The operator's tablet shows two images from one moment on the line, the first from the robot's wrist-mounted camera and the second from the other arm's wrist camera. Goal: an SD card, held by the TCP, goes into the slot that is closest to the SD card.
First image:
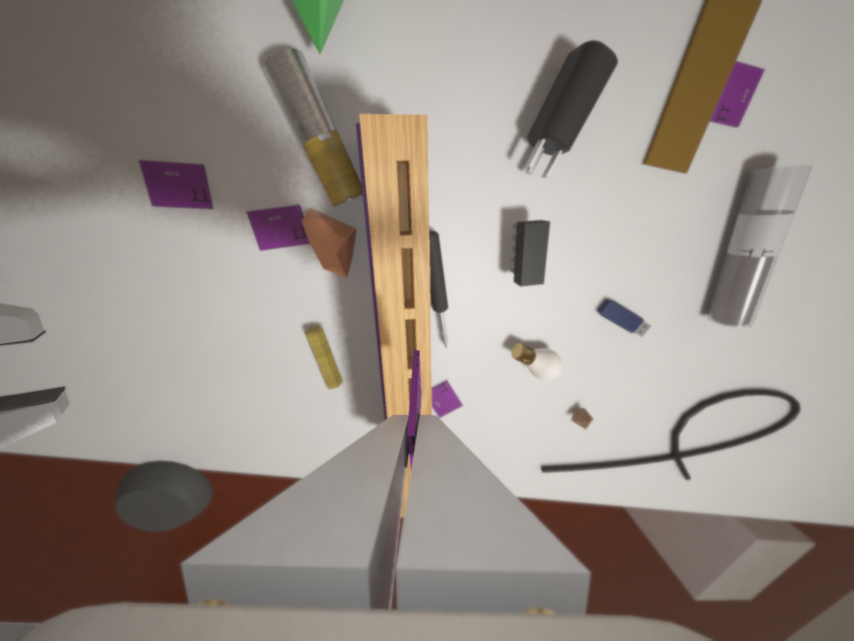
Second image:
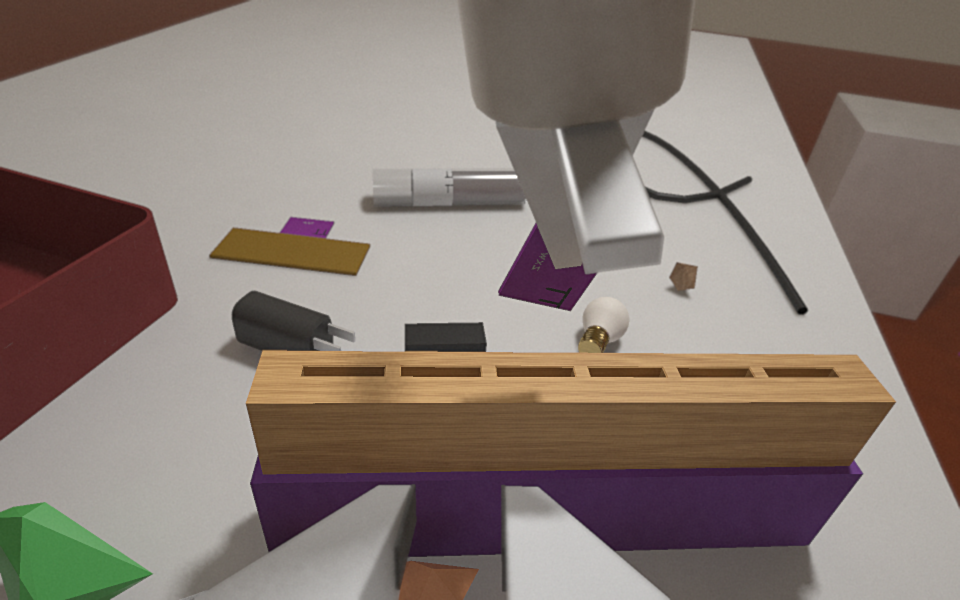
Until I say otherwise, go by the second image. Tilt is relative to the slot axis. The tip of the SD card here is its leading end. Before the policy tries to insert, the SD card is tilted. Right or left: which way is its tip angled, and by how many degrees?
Left, 17 degrees
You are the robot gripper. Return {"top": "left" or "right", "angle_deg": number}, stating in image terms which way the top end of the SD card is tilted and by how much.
{"top": "right", "angle_deg": 17}
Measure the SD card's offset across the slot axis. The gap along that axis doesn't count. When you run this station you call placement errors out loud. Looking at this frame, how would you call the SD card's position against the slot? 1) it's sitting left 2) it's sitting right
1
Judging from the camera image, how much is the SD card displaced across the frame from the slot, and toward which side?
4 mm toward the left
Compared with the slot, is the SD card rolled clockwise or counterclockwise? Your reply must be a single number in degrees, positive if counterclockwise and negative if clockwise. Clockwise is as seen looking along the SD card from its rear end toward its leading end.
1
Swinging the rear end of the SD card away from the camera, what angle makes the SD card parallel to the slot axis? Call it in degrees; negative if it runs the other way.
5
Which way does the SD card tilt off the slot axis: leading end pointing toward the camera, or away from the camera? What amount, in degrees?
away, 5°
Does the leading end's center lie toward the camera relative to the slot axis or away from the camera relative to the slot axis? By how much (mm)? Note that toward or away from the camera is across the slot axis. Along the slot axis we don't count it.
toward, 1 mm
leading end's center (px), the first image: [417, 372]
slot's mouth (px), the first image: [411, 345]
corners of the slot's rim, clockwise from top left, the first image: [405, 320], [414, 319], [416, 368], [407, 369]
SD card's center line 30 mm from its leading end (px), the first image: [413, 450]
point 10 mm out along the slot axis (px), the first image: [413, 356]
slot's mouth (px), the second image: [535, 371]
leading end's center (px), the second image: [534, 301]
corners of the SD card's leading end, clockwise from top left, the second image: [497, 291], [569, 306], [570, 311], [498, 296]
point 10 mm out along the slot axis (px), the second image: [539, 349]
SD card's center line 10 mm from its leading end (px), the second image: [548, 279]
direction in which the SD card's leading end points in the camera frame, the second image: [-0.35, 0.65, 0.68]
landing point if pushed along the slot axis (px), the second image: [523, 371]
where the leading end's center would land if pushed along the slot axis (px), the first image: [410, 337]
